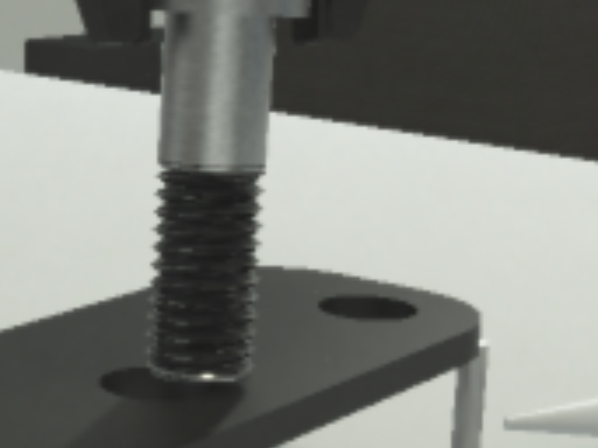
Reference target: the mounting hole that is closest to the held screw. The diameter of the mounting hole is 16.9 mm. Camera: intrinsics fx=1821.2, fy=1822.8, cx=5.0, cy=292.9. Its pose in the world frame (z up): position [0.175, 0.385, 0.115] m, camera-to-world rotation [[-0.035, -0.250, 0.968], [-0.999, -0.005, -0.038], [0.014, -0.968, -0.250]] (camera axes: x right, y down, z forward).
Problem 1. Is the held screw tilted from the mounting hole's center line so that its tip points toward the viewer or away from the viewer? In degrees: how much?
4 degrees toward

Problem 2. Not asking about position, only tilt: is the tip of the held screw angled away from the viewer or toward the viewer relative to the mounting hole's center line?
Toward

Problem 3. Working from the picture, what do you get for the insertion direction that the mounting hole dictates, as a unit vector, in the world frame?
[0.00, 0.00, -1.00]

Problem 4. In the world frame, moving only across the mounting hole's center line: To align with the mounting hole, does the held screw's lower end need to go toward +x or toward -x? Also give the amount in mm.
0.3 mm +x

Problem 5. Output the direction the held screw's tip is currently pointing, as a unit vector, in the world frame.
[-0.07, 0.03, -1.00]

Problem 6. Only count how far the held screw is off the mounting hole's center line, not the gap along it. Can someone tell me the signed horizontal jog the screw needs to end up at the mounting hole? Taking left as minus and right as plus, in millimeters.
-6.0 mm

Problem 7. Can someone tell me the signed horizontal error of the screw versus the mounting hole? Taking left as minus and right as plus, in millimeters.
+6.0 mm

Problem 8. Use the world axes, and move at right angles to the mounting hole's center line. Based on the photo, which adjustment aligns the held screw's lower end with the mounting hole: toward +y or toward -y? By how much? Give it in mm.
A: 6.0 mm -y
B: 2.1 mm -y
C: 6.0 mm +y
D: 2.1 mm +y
C

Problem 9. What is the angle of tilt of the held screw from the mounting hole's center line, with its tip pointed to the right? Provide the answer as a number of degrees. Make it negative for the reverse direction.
-1

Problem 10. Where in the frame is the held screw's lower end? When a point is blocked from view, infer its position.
[198, 372]

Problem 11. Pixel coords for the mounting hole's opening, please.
[156, 383]

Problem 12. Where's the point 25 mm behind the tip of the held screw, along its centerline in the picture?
[208, 202]

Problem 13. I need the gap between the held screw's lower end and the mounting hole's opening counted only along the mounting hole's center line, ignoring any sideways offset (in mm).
1.8

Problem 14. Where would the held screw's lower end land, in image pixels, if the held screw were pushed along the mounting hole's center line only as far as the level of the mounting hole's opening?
[198, 384]

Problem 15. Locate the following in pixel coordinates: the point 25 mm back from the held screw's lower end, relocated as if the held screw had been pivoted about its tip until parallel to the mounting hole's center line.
[205, 204]
